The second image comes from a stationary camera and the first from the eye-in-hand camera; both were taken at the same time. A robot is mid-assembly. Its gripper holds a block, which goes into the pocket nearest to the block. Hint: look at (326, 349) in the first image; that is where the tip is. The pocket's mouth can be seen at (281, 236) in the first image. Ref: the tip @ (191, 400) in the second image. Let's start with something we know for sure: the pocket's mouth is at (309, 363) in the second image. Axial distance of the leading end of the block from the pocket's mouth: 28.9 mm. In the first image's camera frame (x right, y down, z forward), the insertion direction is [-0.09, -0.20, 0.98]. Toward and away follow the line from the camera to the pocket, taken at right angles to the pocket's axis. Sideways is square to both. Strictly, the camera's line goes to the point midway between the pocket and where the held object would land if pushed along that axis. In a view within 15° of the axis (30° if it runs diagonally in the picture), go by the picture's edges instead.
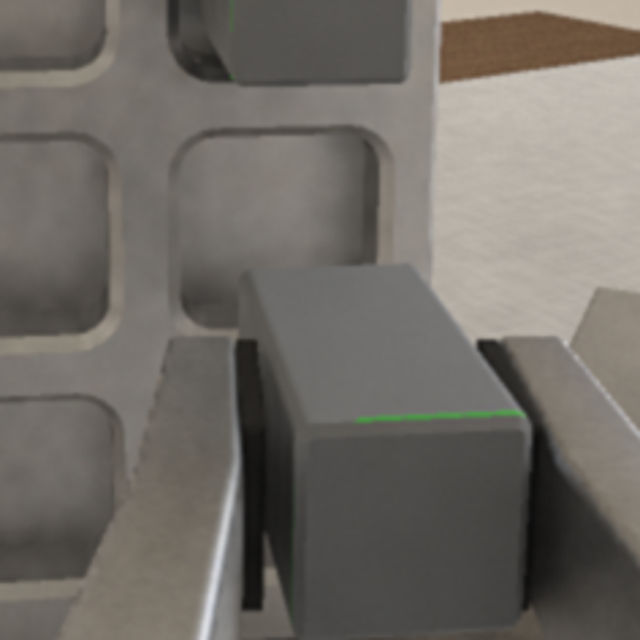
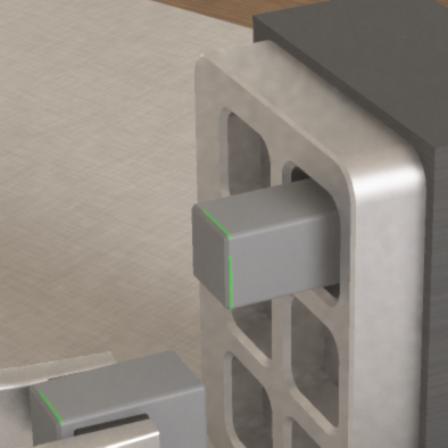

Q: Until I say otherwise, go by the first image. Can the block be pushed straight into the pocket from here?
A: Yes. It's lined up and straight, so push it straight in.
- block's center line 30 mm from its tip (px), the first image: (400, 506)
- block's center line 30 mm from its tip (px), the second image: (62, 434)
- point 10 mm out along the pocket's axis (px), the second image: (269, 373)
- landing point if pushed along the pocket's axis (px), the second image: (309, 370)
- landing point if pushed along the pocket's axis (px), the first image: (280, 250)
